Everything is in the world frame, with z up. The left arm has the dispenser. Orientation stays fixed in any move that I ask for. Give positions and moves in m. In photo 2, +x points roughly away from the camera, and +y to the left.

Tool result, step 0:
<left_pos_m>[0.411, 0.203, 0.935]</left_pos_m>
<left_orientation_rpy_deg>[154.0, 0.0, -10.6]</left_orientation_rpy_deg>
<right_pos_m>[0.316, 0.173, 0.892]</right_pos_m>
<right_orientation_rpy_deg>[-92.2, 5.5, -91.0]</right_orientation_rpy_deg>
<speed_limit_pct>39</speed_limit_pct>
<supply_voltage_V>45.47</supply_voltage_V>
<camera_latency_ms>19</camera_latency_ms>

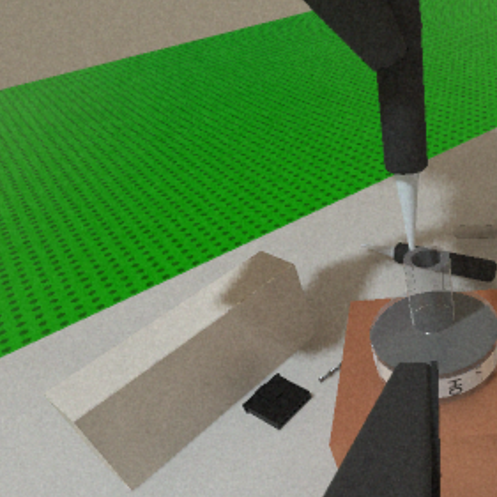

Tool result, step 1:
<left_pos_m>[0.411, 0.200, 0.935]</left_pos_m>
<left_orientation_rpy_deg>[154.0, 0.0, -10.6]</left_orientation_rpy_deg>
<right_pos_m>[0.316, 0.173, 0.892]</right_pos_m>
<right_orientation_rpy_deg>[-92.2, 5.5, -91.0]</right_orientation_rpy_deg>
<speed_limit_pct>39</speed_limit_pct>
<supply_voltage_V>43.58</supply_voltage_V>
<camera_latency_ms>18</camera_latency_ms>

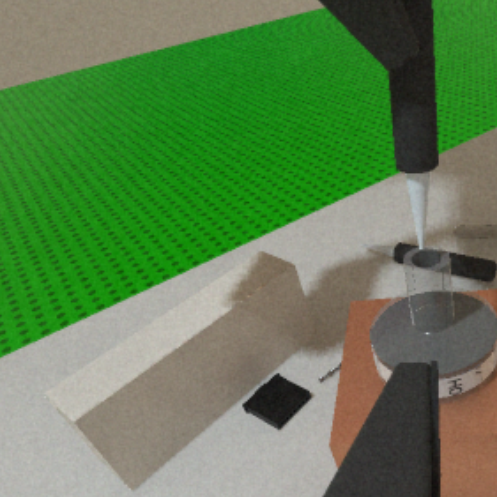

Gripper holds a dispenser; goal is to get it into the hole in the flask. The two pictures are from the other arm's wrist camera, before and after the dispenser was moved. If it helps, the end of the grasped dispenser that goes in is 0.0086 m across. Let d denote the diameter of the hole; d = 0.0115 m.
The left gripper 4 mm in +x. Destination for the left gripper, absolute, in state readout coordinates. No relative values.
[0.415, 0.200, 0.935]

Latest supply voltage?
43.58 V
